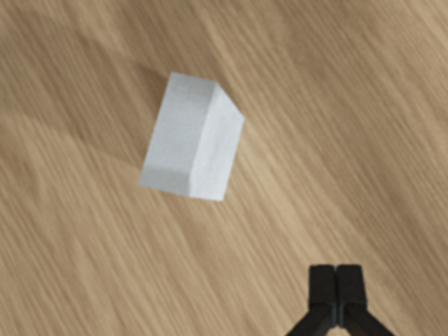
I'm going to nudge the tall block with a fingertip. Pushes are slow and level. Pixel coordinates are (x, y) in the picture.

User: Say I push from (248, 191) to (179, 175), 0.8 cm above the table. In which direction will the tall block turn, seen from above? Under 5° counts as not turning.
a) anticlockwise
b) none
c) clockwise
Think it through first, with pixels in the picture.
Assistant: In the picture, it goes mostly left.
The center of mass is at (200, 145). Projected to the push's height, it's at (213, 153).
The push's line passes below the center of mass.
Pushing left, below the center of mass, turns it clockwise.
Answer: c
